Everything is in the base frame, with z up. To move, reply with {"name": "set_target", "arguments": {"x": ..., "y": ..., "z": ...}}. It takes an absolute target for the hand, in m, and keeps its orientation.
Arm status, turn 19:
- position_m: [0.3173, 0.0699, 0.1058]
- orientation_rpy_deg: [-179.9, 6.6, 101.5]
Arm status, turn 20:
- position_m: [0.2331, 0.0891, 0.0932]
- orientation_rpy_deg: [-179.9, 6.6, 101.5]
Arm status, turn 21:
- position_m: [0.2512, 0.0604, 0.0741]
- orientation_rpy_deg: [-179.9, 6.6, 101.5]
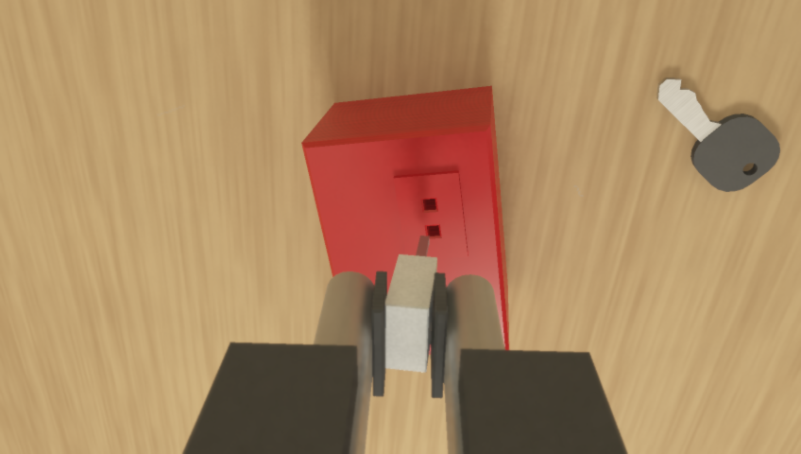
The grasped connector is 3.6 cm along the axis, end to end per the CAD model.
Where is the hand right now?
[0.2512, 0.0604, 0.0741]

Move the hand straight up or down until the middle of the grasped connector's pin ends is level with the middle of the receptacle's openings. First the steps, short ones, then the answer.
Now at [0.2512, 0.0604, 0.0741]
Move by [0.0000, 0.0000, -0.0087]
x: 0.2512 + 0.0000 = 0.2512
y: 0.0604 + 0.0000 = 0.0604
z: 0.0741 - 0.0087 = 0.0654
Final answer: {"name": "set_target", "arguments": {"x": 0.2512, "y": 0.0604, "z": 0.0654}}

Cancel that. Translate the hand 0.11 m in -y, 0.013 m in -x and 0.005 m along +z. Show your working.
Now at [0.2512, 0.0604, 0.0741]
Move by [-0.0130, -0.1100, 0.0050]
x: 0.2512 - 0.0130 = 0.2382
y: 0.0604 - 0.1100 = -0.0496
z: 0.0741 + 0.0050 = 0.0791
Final answer: {"name": "set_target", "arguments": {"x": 0.2382, "y": -0.0496, "z": 0.0791}}
